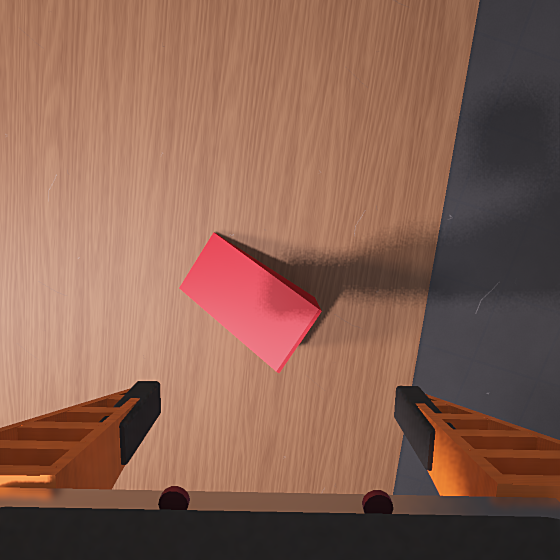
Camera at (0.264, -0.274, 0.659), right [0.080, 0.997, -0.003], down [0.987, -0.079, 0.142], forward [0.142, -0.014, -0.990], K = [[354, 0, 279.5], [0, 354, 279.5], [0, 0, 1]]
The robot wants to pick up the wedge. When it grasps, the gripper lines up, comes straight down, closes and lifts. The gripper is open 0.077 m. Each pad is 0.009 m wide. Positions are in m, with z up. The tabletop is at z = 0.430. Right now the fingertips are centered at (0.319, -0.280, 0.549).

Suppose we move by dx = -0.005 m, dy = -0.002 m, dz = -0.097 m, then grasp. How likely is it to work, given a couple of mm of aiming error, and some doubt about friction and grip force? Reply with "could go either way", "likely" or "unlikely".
unlikely

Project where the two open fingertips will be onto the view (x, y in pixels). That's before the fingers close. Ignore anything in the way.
(210, 313) and (338, 315)

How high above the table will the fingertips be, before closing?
0.022 m
